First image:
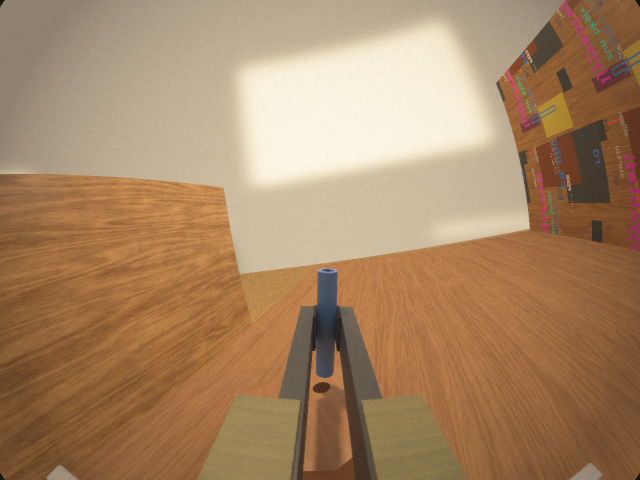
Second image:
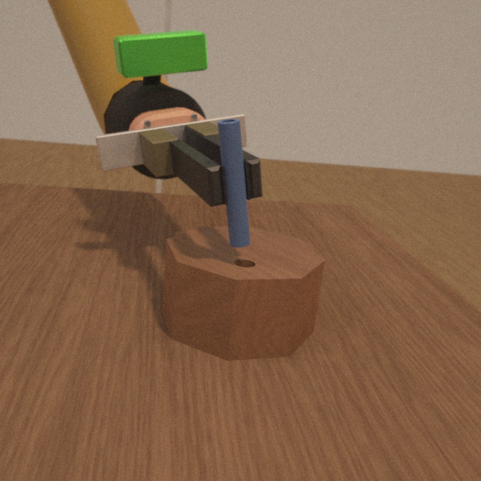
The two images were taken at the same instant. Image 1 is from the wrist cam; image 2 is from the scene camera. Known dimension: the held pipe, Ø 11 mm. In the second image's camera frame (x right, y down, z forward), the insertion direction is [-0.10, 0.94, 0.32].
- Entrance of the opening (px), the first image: (321, 387)
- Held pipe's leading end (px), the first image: (324, 372)
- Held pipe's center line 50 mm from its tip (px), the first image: (327, 297)
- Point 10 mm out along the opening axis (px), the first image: (318, 375)
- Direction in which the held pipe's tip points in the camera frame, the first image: [-0.02, 1.00, 0.08]
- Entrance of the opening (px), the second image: (244, 263)
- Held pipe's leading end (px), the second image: (240, 243)
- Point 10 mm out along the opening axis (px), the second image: (246, 246)
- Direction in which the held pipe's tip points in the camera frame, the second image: [0.09, 0.92, 0.38]
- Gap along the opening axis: 12 mm
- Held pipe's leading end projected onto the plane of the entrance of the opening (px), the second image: (237, 263)
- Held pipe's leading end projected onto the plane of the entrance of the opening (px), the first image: (327, 386)

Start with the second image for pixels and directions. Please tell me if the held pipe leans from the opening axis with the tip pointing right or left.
Right

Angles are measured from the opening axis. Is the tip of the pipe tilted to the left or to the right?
The tip is tilted to the right.

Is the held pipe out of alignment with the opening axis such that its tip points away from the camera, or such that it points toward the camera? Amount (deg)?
Away, 4.4°

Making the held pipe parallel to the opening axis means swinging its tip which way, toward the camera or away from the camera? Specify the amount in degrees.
Toward, 4.4°

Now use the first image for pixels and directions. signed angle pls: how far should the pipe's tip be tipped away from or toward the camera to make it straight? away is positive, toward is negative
-1.7°

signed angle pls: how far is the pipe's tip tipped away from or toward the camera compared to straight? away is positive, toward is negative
+1.7°
